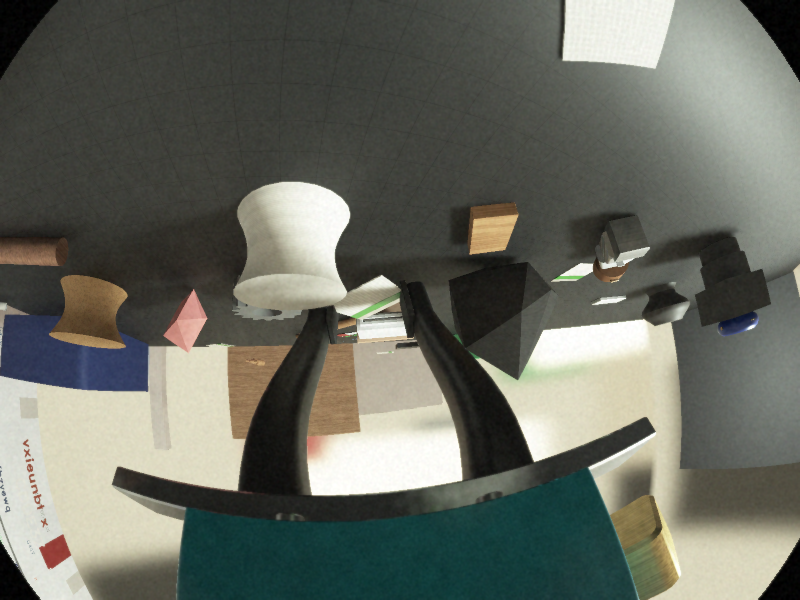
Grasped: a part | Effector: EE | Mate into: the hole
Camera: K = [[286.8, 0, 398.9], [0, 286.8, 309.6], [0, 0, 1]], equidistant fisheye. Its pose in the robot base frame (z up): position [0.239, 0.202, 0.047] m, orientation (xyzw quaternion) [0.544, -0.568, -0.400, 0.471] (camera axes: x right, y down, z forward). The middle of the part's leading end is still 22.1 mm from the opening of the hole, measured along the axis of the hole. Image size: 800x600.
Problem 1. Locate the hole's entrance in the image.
(387, 318)
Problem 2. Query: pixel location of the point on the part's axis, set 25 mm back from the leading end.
(356, 294)
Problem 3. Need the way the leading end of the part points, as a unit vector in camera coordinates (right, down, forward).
[0.33, 0.16, 0.93]
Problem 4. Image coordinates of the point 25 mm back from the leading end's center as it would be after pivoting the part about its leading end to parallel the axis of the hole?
(387, 288)
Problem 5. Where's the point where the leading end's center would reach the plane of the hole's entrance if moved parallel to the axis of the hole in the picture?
(383, 319)
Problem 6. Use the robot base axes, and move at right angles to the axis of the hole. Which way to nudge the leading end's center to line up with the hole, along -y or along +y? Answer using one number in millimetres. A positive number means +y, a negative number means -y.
-1.8
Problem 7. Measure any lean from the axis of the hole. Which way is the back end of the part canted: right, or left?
It's canted left.
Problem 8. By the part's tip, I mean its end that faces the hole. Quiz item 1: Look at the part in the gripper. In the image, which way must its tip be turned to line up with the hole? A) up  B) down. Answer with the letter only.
B
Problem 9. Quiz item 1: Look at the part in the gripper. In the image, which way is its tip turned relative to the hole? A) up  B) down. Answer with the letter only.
A
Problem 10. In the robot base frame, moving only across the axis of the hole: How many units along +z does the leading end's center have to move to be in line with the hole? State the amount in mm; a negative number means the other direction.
-0.4
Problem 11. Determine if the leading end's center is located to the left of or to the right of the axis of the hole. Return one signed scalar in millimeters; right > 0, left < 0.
-1.7
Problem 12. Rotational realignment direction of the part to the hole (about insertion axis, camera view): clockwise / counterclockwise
clockwise
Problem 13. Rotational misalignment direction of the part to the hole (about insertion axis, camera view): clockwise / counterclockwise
counterclockwise
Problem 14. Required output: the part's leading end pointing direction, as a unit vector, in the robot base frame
[-0.93, -0.36, -0.03]
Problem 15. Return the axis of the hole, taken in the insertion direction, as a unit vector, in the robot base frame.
[-1.00, 0.05, 0.00]
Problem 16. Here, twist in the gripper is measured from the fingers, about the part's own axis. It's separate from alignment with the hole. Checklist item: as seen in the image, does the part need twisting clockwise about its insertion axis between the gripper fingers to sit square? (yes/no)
Yes
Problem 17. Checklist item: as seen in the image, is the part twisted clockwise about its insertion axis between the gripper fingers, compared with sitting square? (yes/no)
No
